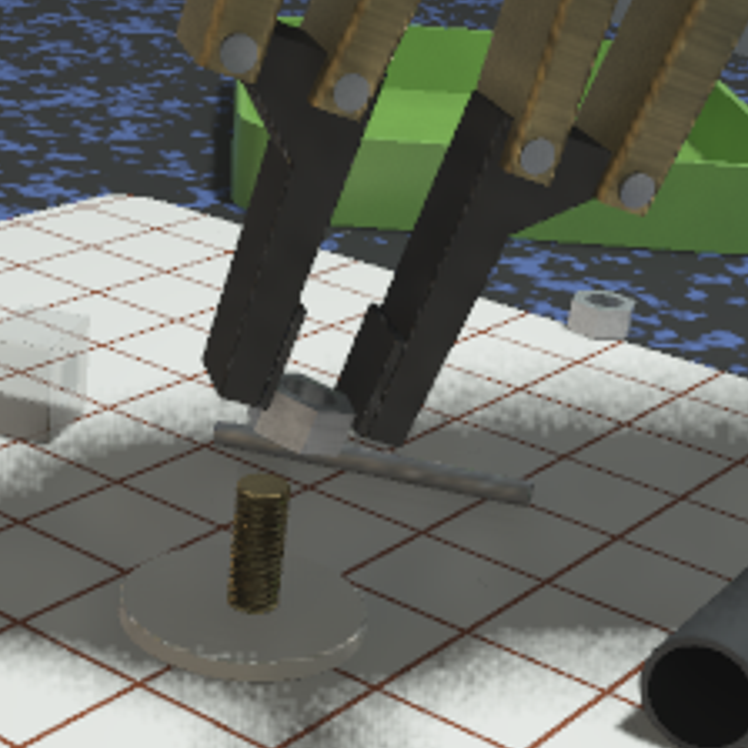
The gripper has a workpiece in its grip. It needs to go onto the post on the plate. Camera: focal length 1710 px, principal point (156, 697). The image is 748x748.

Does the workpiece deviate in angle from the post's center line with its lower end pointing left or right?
Left
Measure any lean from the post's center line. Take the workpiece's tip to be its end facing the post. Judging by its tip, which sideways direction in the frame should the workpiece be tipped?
Right
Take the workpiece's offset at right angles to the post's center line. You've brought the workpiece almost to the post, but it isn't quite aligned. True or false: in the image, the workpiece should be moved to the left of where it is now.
True
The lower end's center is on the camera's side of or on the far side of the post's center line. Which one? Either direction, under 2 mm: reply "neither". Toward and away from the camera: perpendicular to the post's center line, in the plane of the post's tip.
Far side
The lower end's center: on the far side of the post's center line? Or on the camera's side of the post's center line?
Far side
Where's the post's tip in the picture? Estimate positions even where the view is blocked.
(264, 483)
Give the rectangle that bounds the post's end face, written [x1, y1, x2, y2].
[237, 472, 291, 495]
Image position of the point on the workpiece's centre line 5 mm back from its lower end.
(304, 403)
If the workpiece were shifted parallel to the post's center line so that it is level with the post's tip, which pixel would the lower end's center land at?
(287, 475)
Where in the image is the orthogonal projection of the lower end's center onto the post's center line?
(268, 442)
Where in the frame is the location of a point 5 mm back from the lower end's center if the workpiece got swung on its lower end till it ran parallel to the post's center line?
(295, 402)
